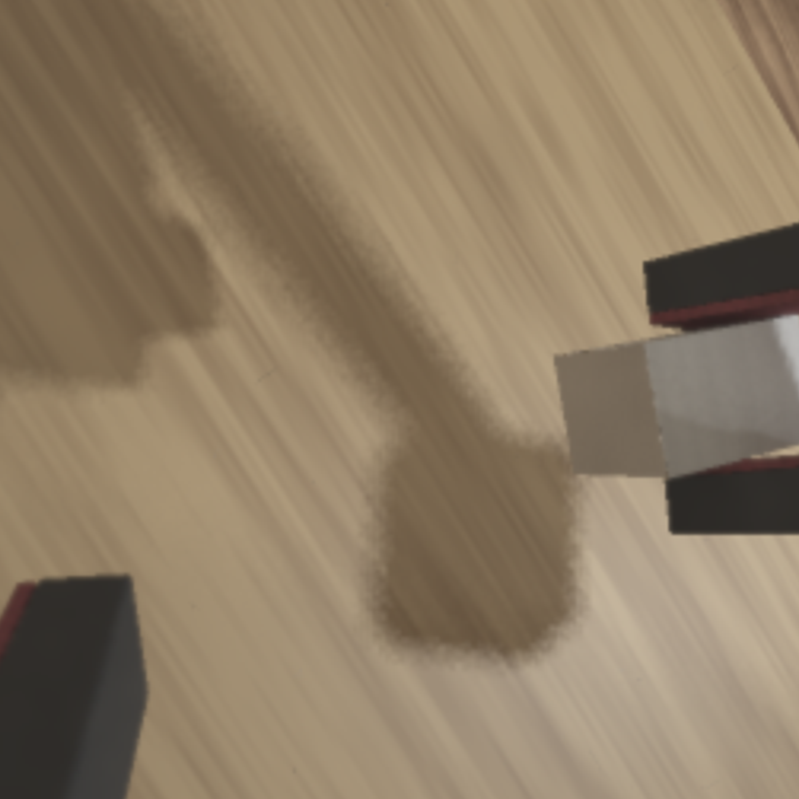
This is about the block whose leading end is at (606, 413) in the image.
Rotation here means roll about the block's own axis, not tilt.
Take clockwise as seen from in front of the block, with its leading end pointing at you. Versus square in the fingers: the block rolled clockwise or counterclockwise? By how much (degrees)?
Clockwise, 4°
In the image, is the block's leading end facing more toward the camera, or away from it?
Toward
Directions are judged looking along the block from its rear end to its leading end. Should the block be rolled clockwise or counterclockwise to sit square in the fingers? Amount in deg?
Clockwise, 4°
